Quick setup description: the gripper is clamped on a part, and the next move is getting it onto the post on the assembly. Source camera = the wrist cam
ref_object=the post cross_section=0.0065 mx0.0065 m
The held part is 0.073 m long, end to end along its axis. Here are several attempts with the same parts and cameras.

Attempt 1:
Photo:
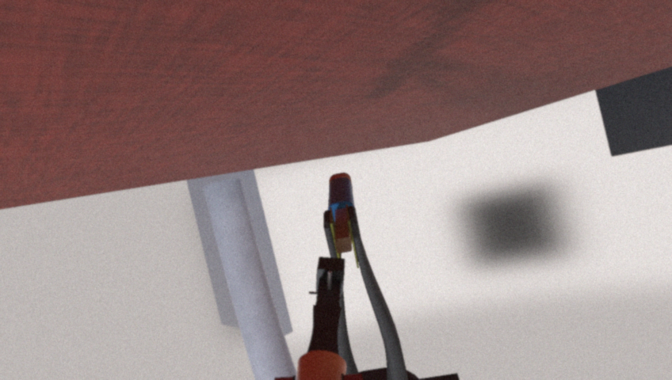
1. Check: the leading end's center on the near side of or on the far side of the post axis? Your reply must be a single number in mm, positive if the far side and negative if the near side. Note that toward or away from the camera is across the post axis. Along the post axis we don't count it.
7.6

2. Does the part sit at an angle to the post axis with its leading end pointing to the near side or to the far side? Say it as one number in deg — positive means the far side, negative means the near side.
-5
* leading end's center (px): [331, 268]
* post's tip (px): [343, 245]

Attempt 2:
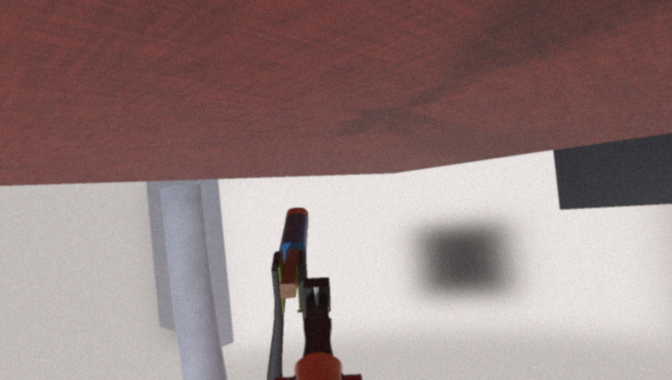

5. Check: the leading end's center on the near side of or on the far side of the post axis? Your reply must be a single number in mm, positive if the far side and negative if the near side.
-1.8

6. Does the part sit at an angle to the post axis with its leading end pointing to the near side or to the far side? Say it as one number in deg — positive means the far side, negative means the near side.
2
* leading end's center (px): [316, 289]
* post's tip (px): [288, 291]

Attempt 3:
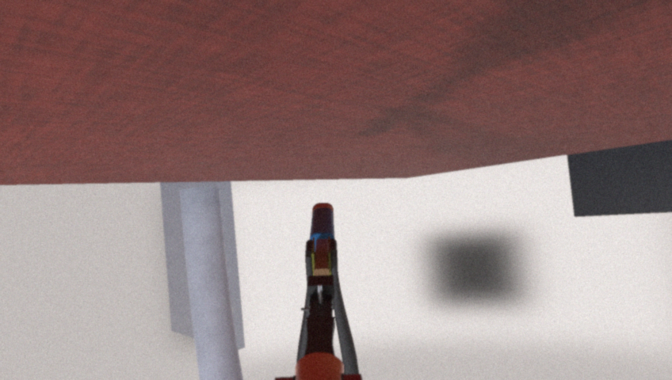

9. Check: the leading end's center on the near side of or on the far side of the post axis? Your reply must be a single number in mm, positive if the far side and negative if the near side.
0.0

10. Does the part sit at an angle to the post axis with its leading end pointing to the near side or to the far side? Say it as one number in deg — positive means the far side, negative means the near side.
0
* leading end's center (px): [321, 286]
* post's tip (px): [321, 275]

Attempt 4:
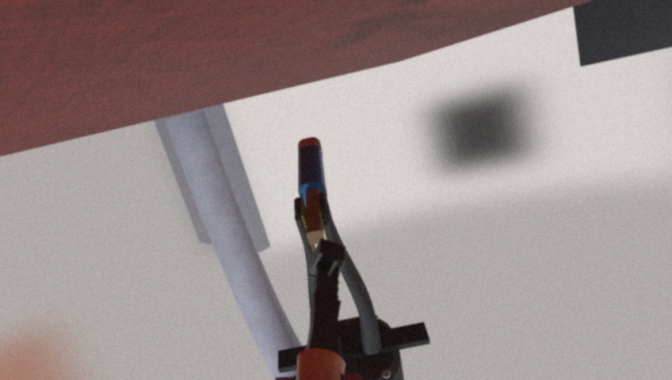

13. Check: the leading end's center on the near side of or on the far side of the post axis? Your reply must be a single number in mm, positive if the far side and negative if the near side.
0.5

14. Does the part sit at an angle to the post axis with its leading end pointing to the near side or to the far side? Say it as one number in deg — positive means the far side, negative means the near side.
0
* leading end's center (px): [328, 251]
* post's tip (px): [315, 237]

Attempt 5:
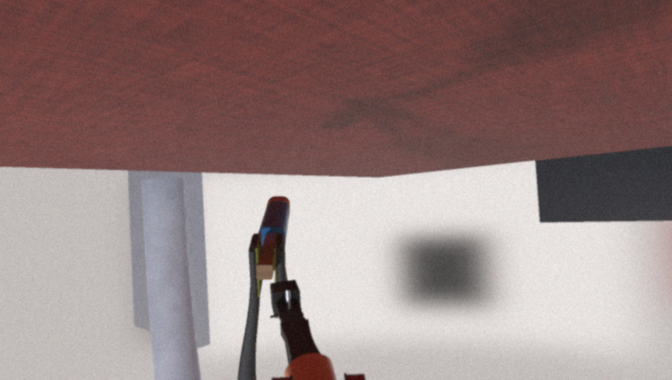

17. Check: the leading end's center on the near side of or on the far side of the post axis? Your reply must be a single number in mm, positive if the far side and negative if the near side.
7.0

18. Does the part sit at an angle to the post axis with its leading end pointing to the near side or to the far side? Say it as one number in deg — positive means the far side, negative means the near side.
4
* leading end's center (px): [283, 292]
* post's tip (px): [264, 272]

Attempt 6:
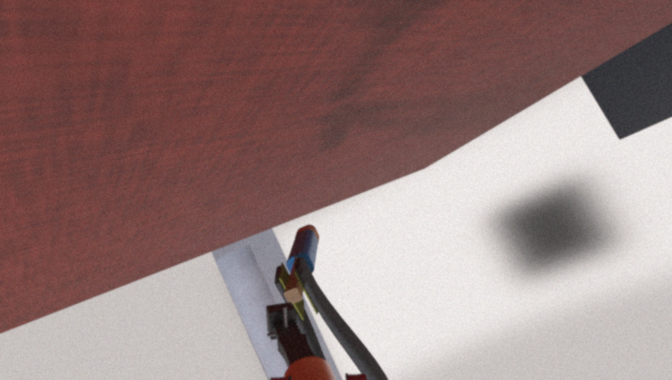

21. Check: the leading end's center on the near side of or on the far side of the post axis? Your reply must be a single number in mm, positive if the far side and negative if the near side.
2.8

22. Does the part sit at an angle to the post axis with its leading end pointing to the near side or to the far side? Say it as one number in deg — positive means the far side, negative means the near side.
12
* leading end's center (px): [279, 316]
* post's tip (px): [292, 296]

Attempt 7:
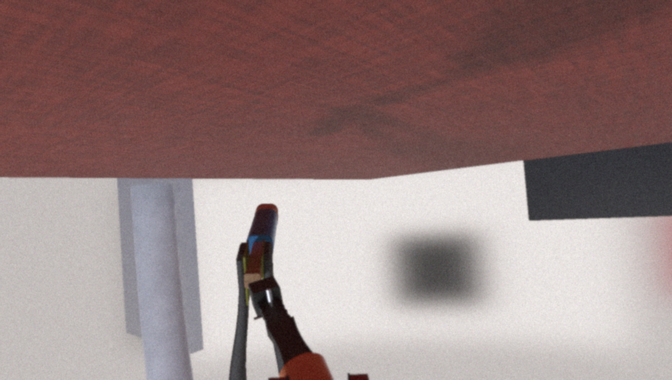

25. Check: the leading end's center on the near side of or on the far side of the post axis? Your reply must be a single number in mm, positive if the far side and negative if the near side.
0.3
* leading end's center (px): [263, 290]
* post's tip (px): [252, 281]

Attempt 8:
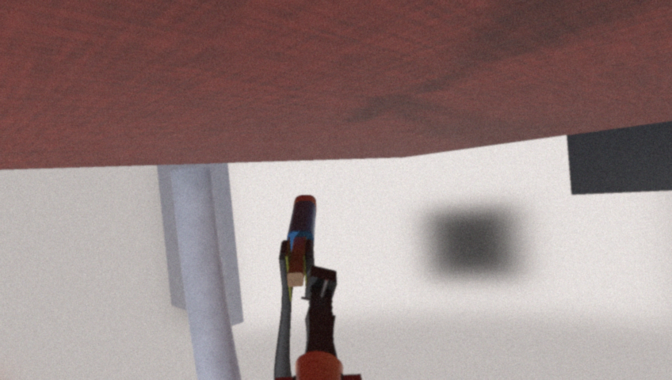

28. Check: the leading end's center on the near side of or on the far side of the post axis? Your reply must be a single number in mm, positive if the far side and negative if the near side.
-3.3

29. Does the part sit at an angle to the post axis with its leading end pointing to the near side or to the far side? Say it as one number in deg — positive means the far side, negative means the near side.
0
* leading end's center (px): [321, 278]
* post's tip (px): [295, 279]
